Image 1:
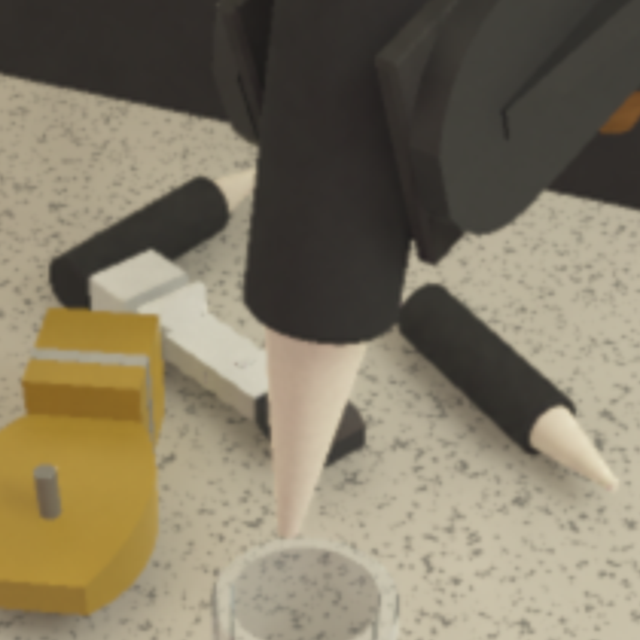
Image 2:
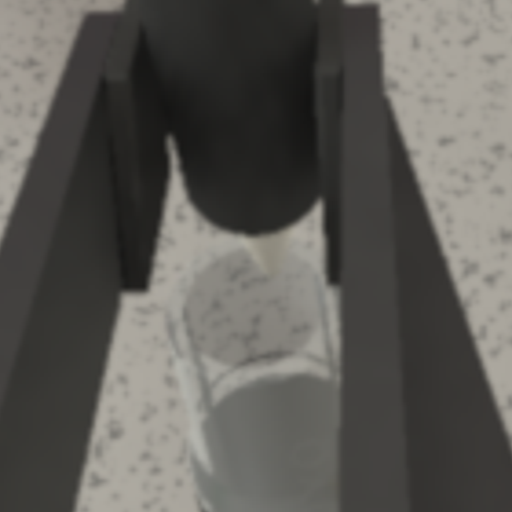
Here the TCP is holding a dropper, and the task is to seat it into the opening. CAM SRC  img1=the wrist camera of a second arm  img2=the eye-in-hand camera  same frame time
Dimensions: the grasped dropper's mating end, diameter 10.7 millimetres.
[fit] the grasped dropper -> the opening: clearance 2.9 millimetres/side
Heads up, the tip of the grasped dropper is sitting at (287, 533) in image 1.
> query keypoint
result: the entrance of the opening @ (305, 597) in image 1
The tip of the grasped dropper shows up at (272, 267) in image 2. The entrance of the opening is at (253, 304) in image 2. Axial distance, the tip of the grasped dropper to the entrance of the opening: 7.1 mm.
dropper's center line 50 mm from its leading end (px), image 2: (234, 34)

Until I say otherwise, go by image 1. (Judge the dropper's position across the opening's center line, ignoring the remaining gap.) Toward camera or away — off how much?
2.1 mm away from the camera.

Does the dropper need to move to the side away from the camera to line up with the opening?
No

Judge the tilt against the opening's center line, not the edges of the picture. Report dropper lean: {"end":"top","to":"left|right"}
{"end":"top","to":"right"}

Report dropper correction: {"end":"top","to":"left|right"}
{"end":"top","to":"left"}
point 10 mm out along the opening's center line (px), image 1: (307, 525)
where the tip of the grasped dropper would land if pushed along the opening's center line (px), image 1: (286, 583)
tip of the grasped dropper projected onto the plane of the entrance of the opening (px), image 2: (279, 304)
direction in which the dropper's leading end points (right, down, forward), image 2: [0.02, 0.61, 0.79]
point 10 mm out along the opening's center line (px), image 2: (243, 252)

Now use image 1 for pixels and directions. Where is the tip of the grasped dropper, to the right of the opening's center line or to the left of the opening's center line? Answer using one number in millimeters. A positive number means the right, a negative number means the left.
-2.1

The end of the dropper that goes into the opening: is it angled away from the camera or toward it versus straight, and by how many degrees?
Toward the camera, 11°

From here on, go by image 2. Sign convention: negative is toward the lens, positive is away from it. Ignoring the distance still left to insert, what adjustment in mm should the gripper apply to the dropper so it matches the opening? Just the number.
0.7

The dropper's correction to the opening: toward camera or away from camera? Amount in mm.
Away from camera, 0.7 mm.
